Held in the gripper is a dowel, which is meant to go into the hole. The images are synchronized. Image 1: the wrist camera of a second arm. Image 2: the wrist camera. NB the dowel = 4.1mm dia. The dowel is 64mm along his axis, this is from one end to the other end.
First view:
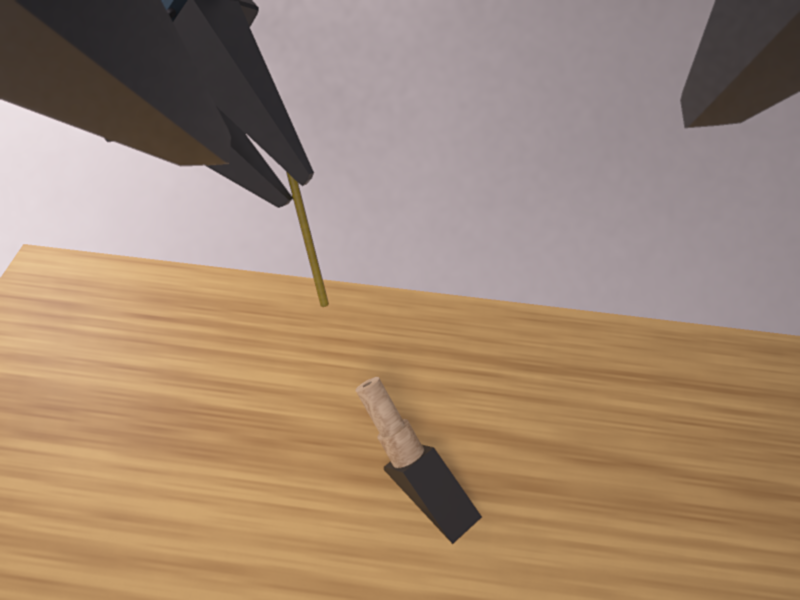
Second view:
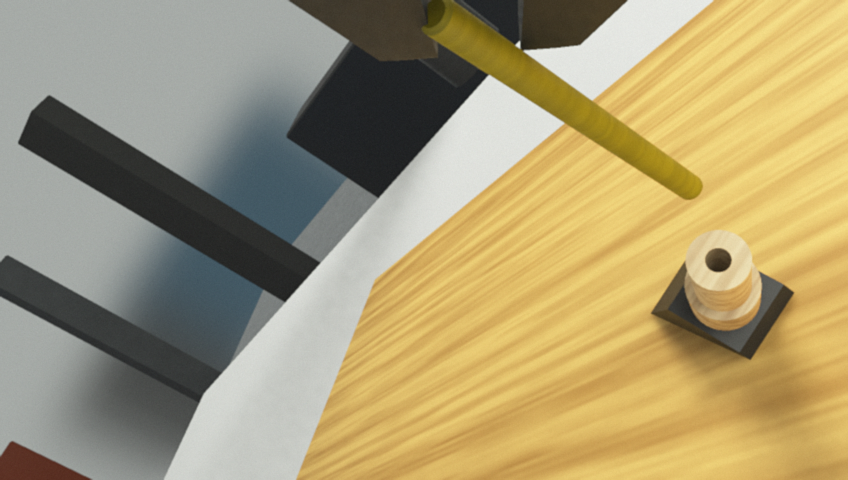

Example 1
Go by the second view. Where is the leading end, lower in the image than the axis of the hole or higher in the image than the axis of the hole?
higher
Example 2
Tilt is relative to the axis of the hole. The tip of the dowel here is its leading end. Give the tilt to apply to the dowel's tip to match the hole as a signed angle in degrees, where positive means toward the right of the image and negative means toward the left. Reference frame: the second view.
-18°
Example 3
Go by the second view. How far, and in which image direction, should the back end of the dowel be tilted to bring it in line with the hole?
18° to the right
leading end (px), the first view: (325, 306)
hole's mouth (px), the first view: (367, 384)
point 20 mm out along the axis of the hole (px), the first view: (346, 347)
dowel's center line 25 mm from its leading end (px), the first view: (311, 253)
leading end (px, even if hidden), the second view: (691, 188)
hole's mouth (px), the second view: (718, 260)
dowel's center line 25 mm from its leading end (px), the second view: (619, 139)
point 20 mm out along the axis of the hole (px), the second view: (714, 235)
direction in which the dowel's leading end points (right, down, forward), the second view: [0.63, 0.21, 0.75]
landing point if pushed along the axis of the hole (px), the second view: (705, 251)
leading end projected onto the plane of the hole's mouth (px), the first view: (369, 384)
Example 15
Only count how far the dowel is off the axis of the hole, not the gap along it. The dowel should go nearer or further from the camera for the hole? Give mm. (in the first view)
Further, 3 mm.
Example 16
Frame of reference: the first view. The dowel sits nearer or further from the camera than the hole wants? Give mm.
Nearer, 3 mm.
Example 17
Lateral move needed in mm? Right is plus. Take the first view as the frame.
-1 mm
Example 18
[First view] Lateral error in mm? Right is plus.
1 mm
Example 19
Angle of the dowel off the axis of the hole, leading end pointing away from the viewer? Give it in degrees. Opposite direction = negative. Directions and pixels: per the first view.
10
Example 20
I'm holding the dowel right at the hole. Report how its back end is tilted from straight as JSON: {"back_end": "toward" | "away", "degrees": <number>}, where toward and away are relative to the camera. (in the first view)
{"back_end": "toward", "degrees": 10}
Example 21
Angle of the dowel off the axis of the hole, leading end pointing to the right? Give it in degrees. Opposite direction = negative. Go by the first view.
-14
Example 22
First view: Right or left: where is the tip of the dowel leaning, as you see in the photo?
left
